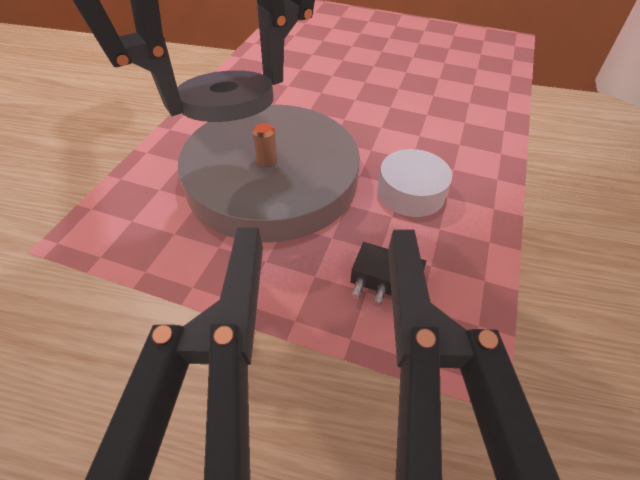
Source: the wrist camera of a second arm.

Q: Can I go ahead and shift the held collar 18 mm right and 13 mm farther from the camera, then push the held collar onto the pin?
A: Not yet. Tilt the held collar's tail end 10.0 degrees closer to the camera, pivoting on its bottom. Then make that move, and slide it straight on.
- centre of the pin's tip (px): (263, 127)
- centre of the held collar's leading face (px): (226, 101)
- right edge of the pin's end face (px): (271, 127)
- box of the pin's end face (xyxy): [255, 123, 271, 132]
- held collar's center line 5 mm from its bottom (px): (225, 92)
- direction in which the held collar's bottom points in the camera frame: [0.03, 0.76, 0.64]
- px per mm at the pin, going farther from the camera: 1.0
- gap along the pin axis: 28 mm
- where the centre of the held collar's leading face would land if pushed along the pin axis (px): (233, 144)
